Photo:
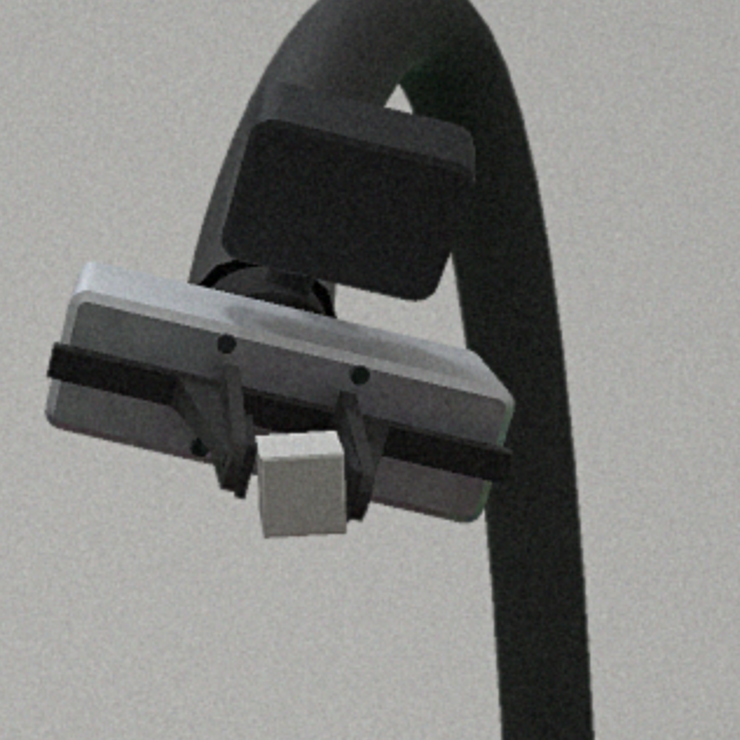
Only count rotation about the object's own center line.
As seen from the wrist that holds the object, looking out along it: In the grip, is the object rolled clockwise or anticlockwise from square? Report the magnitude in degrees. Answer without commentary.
17.0° clockwise
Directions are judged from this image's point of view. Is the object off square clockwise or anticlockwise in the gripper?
Anticlockwise
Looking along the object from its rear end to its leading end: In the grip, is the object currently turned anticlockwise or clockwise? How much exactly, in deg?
17.0° clockwise
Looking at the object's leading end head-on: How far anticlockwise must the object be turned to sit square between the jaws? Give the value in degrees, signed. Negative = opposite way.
-17.0
